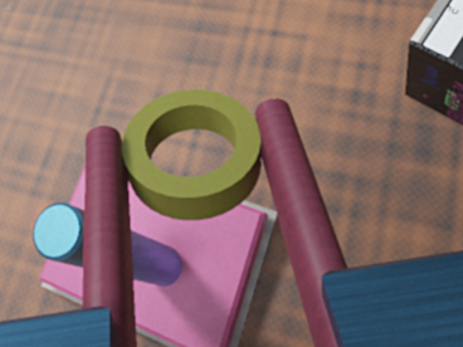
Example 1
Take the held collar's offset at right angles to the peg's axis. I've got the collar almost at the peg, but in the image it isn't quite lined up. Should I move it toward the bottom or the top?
bottom
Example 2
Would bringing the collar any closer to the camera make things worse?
Yes
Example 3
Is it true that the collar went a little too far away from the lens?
No
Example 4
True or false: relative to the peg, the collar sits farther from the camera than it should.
False
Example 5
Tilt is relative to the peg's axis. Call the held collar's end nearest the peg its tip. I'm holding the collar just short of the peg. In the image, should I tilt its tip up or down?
Up
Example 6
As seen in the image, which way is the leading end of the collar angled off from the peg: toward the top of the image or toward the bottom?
bottom
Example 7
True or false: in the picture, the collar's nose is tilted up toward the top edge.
False
